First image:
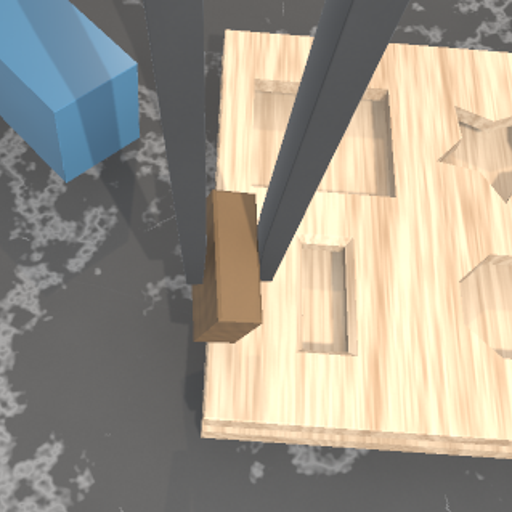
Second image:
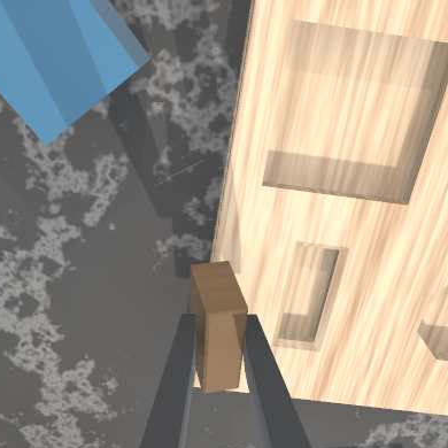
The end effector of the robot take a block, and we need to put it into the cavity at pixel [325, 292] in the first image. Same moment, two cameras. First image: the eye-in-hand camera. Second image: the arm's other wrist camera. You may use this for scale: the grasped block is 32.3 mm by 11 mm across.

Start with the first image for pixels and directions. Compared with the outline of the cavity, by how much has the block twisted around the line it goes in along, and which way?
Anticlockwise, 8°.
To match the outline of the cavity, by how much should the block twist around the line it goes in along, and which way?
Clockwise, 8°.
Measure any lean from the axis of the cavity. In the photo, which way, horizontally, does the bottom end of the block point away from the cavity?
Left
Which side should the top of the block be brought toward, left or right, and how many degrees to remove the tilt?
Left, 17°
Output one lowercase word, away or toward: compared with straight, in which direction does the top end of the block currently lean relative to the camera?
toward
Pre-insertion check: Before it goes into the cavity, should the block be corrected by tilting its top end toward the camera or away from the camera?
Its top end should be tilted 9° away from the camera.
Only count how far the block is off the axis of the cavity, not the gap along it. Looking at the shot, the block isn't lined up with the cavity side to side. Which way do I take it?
Right
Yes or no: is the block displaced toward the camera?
Yes
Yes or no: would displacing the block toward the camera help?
No
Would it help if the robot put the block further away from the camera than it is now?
Yes
